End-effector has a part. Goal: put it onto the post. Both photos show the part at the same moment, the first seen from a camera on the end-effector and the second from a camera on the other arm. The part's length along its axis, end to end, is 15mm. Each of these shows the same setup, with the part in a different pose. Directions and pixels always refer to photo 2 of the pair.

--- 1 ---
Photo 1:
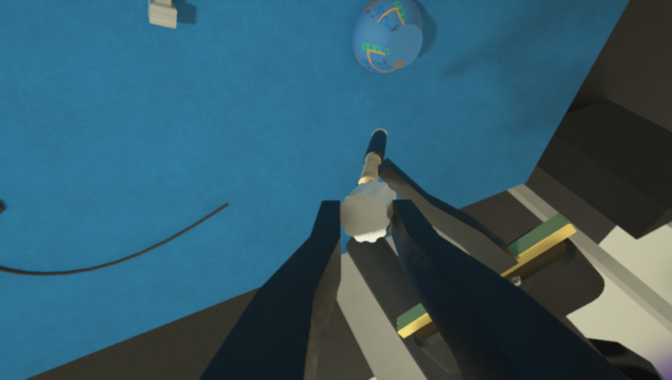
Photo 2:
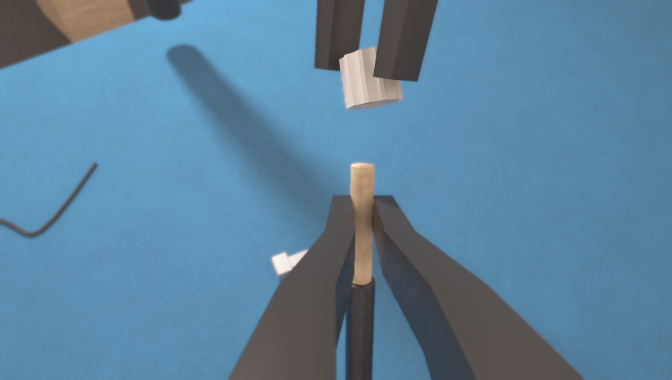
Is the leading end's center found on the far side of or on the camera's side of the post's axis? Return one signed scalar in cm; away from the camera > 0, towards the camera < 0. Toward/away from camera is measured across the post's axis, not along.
-0.27
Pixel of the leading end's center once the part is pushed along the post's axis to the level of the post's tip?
x=372, y=167

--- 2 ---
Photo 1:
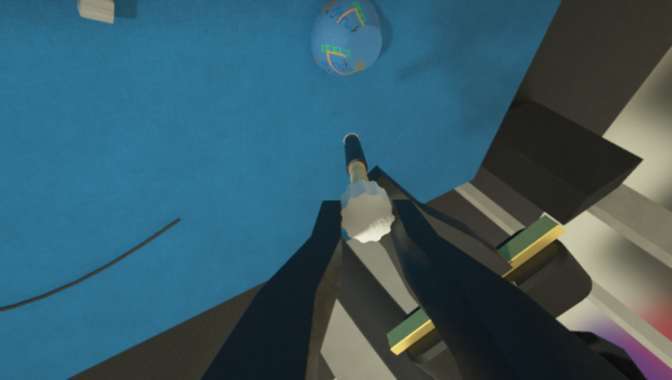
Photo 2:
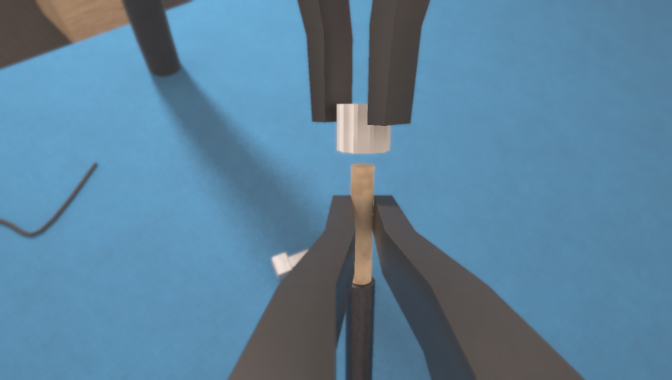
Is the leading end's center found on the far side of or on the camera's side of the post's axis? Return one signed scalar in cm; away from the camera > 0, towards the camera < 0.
0.00
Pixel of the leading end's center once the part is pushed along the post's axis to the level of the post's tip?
x=362, y=165

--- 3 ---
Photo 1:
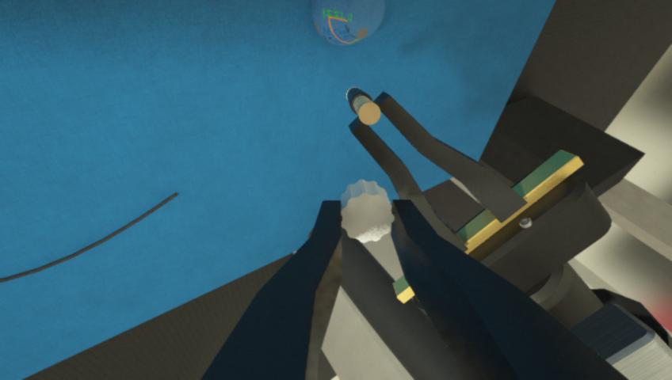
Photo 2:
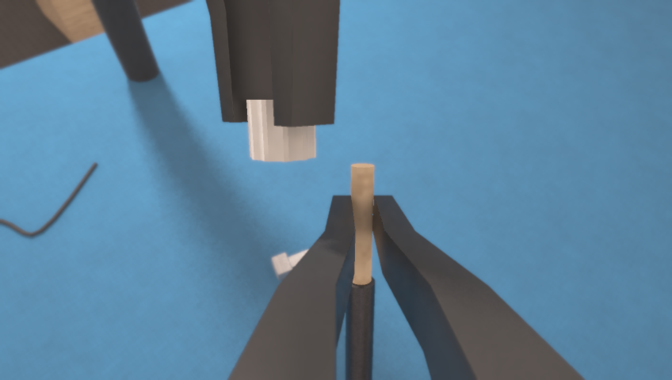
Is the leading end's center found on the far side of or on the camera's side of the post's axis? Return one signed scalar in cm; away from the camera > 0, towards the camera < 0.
-2.11
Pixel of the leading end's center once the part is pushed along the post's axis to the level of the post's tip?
x=284, y=179

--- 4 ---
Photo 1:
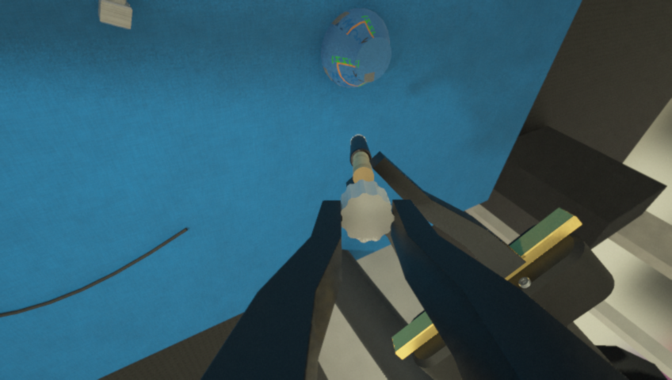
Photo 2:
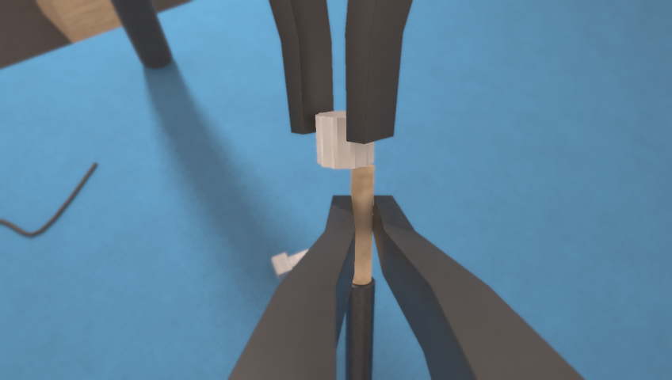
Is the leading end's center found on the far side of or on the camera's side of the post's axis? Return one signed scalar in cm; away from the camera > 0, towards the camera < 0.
-0.70
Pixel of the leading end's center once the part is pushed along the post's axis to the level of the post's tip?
x=345, y=169
